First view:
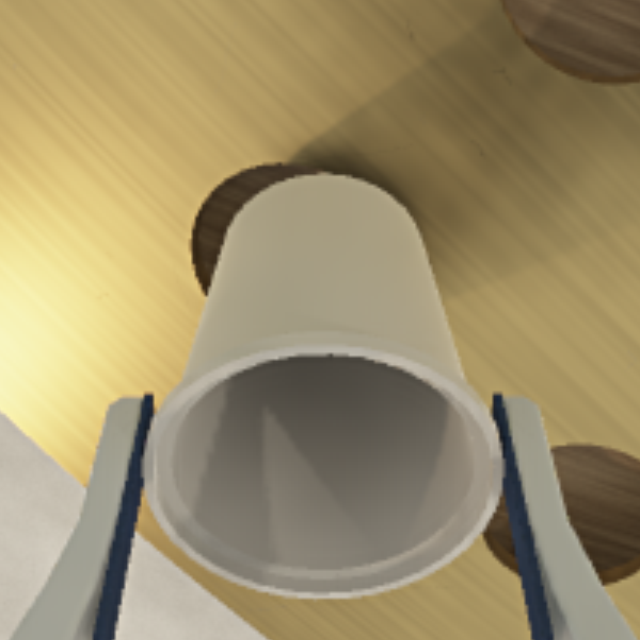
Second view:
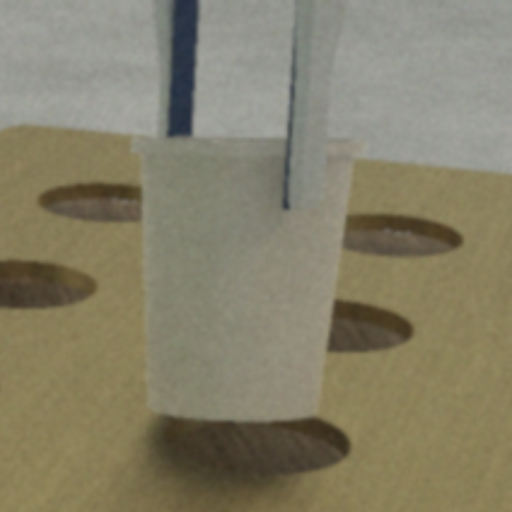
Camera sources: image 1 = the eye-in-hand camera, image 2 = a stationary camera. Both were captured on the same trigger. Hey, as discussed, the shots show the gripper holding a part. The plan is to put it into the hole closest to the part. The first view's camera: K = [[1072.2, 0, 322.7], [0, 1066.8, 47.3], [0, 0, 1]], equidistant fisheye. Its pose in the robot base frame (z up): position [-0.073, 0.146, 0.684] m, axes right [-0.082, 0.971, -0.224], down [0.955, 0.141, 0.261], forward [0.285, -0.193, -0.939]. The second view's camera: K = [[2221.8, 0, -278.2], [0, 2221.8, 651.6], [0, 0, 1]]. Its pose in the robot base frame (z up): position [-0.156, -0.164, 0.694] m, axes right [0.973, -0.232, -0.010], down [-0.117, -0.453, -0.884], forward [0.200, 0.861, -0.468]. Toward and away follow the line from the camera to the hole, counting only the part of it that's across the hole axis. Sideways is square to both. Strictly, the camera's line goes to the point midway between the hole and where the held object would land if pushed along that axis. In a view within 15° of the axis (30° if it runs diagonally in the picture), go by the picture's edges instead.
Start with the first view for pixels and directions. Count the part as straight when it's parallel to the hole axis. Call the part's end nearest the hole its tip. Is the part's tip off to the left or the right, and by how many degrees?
The left, 14°

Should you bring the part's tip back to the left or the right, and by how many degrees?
The right, 14°

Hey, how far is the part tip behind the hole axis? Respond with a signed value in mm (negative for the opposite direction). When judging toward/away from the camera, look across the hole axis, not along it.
-3.9

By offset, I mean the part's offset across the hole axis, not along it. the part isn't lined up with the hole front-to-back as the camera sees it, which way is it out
forward, toward the camera
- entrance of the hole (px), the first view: (291, 262)
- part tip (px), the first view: (323, 263)
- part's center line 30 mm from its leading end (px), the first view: (323, 419)
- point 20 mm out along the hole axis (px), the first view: (247, 339)
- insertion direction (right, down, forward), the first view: [0.22, -0.26, 0.94]
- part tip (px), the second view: (231, 409)
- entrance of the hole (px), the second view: (257, 438)
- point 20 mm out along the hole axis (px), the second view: (271, 311)
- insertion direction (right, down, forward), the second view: [0.01, 0.88, 0.47]
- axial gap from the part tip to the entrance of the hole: 3.2 mm
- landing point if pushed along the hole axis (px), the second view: (229, 428)
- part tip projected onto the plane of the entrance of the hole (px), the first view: (328, 252)

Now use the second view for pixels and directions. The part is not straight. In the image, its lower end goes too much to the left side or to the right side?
right
